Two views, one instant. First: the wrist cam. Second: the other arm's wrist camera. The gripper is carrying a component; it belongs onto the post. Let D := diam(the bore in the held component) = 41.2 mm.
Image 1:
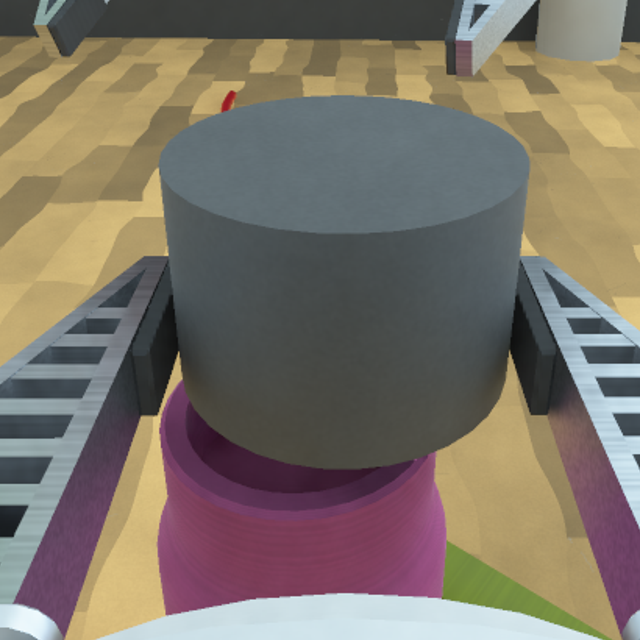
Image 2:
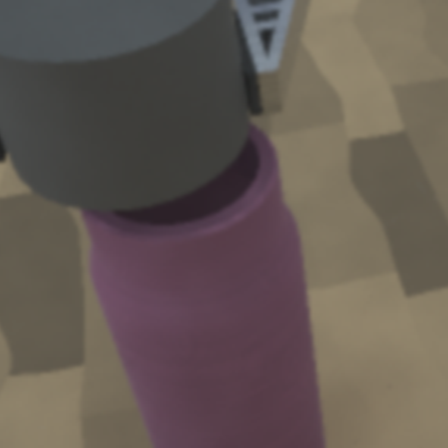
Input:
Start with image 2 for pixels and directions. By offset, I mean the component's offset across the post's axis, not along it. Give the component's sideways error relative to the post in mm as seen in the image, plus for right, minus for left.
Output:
-7 mm
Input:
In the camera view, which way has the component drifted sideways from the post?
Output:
To the left
